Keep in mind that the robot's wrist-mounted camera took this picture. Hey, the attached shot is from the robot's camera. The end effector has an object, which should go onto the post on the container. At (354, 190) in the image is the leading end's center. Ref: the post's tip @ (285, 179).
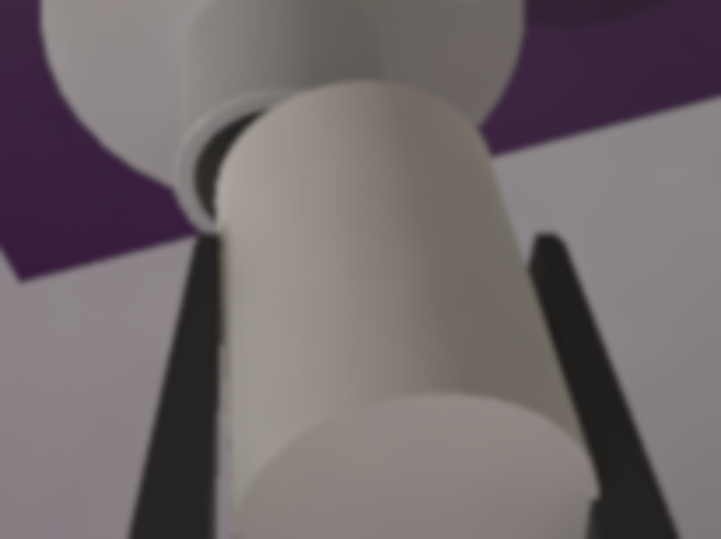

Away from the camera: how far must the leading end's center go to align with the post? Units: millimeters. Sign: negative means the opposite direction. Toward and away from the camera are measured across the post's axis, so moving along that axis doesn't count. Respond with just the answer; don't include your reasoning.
1.6

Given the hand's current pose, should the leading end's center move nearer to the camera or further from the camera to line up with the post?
Further

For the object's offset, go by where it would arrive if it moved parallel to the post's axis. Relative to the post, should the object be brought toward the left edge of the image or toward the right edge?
It should be brought toward the left edge.

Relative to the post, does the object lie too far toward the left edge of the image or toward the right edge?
It lies too far toward the right edge.

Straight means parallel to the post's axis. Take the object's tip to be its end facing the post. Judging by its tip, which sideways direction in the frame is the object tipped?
Left

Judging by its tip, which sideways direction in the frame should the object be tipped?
Right

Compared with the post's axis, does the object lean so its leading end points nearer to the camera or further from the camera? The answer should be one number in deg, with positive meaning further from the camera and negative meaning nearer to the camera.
1

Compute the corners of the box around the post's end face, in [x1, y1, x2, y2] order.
[177, 95, 391, 258]

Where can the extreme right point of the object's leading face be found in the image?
(491, 177)

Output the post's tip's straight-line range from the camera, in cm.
12.5 cm

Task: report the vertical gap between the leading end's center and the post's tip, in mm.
3.2

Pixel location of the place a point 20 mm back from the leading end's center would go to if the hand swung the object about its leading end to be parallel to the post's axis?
(370, 389)

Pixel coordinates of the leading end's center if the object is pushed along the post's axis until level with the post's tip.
(352, 164)
